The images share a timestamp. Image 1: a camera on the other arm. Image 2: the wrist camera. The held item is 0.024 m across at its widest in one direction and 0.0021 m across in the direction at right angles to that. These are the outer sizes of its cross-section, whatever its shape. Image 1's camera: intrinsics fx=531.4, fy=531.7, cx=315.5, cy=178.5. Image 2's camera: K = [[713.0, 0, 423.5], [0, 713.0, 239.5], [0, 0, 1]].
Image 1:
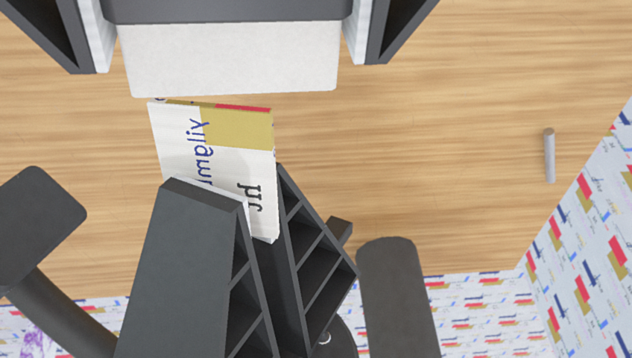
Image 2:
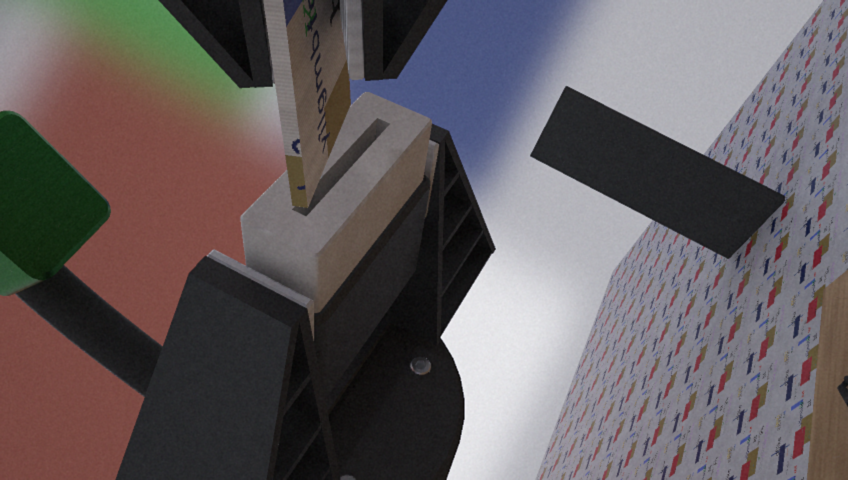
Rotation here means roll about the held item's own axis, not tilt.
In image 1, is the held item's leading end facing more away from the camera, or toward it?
toward

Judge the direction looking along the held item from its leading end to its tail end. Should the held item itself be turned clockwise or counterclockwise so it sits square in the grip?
clockwise

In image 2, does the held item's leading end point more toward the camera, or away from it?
away

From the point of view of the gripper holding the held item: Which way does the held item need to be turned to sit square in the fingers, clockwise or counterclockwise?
counterclockwise

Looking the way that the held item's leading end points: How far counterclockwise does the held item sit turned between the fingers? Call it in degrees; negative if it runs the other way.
-18
